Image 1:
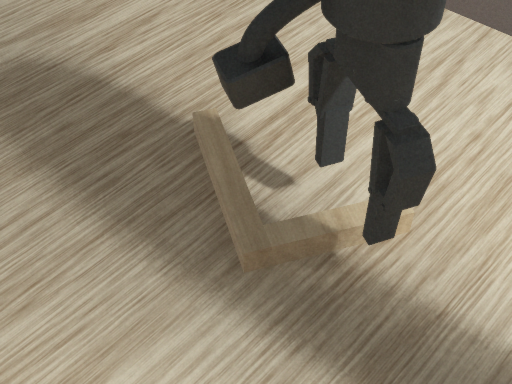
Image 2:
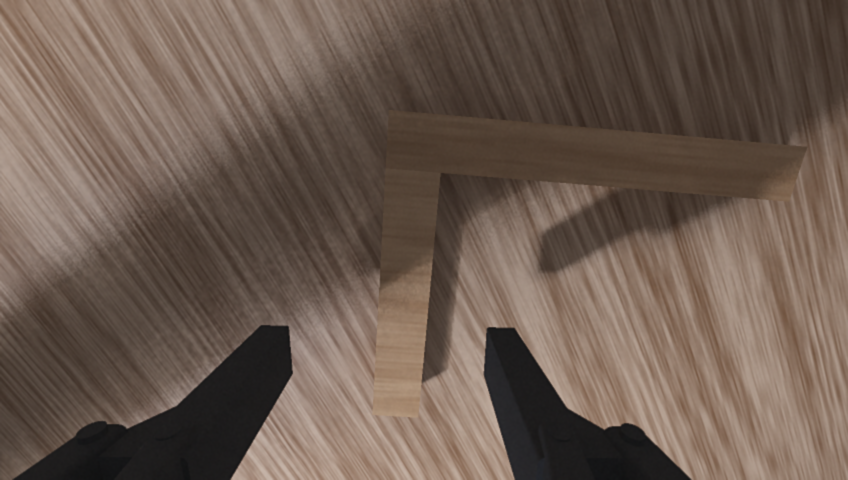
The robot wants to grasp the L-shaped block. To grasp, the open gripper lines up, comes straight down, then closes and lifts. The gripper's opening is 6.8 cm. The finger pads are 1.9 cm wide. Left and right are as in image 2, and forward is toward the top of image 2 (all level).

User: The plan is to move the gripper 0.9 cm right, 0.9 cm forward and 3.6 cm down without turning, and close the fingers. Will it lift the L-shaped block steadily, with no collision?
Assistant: Yes.

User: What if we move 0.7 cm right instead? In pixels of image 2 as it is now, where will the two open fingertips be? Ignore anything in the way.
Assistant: (310, 350) and (503, 352)

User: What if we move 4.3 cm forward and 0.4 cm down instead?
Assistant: (283, 229) and (488, 231)
